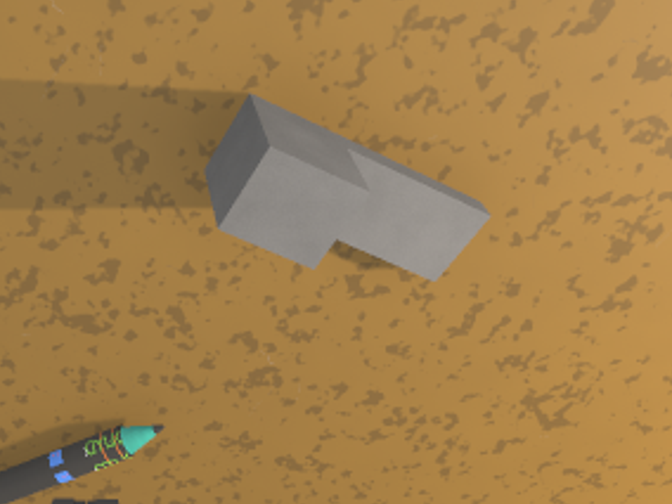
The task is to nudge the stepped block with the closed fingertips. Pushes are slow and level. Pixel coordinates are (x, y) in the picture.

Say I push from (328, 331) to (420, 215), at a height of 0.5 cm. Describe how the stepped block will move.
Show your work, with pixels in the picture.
In the picture, it goes mostly up.
The center of mass is at (315, 190). Projected to the push's height, it's at (309, 175).
The push's line passes right of the center of mass.
Pushing up, right of the center of mass, turns it counterclockwise.
Answer: It slides, and turns counterclockwise by about 20° (seen from above).
